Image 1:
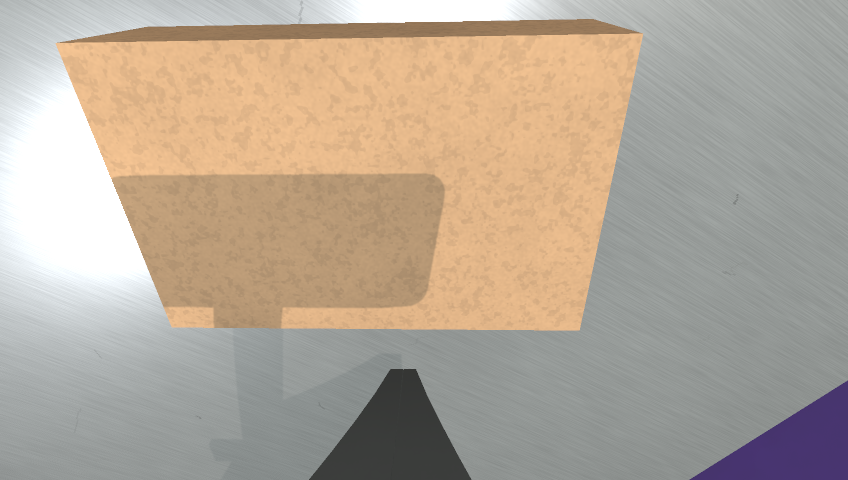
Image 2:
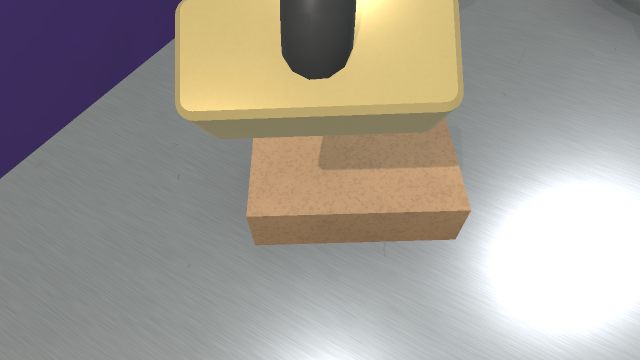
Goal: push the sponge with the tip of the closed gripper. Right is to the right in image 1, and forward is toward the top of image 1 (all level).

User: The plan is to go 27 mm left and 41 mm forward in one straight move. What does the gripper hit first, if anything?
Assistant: The sponge
